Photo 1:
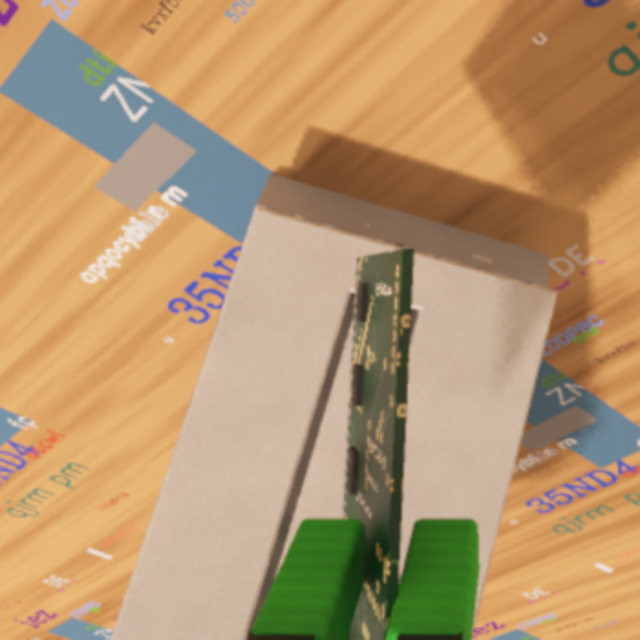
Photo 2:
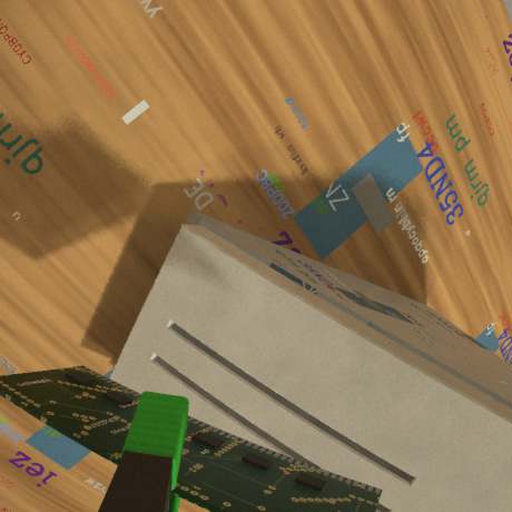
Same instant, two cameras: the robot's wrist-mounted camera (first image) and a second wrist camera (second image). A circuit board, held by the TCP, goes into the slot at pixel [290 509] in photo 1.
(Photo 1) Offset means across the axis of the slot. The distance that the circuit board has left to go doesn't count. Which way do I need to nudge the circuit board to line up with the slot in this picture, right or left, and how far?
Left, 10.5 mm
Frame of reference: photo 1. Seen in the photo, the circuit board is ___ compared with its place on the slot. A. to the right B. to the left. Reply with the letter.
A
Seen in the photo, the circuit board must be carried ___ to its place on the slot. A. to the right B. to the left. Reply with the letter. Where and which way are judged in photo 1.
B
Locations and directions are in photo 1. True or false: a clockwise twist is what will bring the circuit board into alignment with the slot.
True
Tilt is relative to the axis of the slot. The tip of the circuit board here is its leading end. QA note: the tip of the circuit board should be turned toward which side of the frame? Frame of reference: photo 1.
Right
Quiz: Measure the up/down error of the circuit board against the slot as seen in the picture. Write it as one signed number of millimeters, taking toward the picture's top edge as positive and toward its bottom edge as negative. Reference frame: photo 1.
+5.3 mm
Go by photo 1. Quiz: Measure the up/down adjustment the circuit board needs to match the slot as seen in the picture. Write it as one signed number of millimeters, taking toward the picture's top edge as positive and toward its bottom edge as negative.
-5.3 mm
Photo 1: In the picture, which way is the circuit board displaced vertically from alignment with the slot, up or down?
Up
